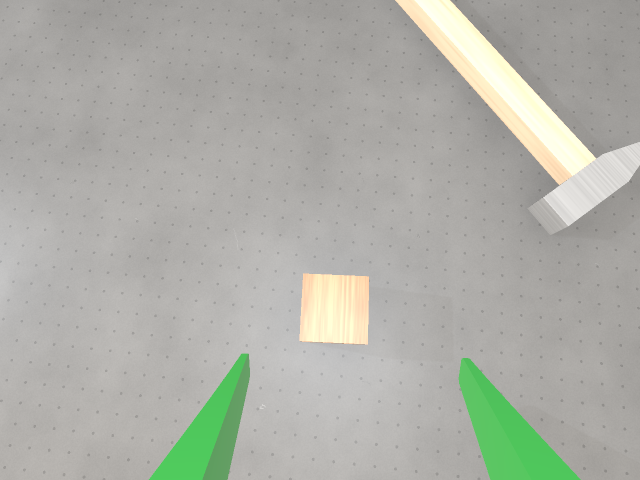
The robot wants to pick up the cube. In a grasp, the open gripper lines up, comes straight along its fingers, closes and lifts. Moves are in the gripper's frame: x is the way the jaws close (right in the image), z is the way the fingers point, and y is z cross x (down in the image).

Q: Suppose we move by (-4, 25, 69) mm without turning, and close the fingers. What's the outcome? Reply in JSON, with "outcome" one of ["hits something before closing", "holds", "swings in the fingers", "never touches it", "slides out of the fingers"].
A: {"outcome": "holds"}

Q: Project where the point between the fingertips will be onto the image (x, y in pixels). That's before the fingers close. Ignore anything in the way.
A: (339, 322)

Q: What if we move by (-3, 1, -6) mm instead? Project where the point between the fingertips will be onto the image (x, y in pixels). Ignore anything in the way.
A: (346, 379)

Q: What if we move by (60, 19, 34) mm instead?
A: (481, 355)

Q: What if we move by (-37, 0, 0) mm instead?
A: (254, 363)
